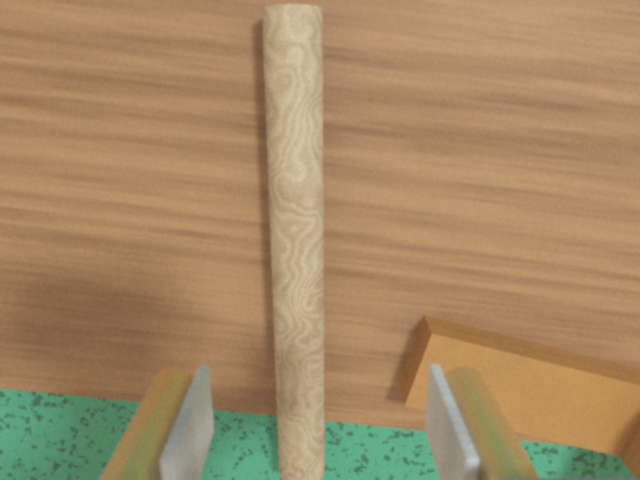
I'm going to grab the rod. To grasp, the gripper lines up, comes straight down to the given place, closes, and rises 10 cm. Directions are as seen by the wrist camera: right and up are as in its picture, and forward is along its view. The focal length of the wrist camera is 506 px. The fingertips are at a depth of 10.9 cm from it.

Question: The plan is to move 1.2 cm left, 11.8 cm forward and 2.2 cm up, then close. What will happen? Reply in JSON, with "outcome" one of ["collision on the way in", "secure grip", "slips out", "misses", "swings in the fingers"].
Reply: {"outcome": "secure grip"}

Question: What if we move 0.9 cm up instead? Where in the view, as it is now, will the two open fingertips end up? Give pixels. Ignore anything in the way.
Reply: [212, 353] and [426, 353]

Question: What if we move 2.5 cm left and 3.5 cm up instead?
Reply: [95, 233] and [310, 232]

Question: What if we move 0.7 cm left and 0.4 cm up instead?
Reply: [178, 376] and [392, 376]

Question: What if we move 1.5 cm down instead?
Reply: [212, 470] and [426, 469]
